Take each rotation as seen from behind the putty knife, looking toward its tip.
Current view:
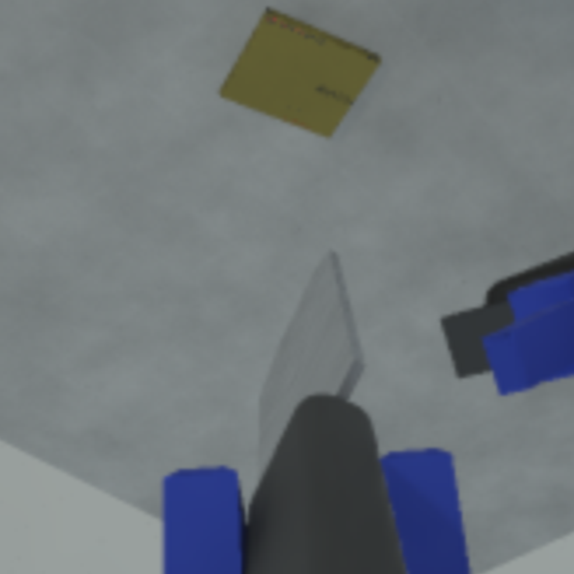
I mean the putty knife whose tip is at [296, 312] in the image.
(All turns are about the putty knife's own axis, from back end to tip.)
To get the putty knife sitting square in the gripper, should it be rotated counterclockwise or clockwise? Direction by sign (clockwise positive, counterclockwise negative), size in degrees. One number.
-29
